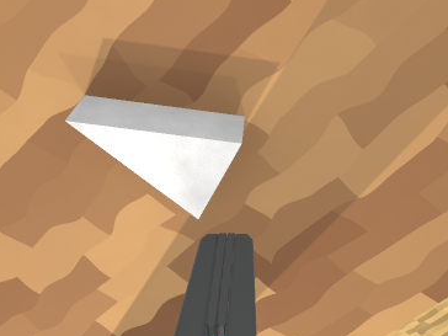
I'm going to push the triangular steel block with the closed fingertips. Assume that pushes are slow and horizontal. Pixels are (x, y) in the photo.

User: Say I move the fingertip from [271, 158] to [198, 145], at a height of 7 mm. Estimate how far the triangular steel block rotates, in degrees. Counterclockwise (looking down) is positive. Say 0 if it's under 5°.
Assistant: 0
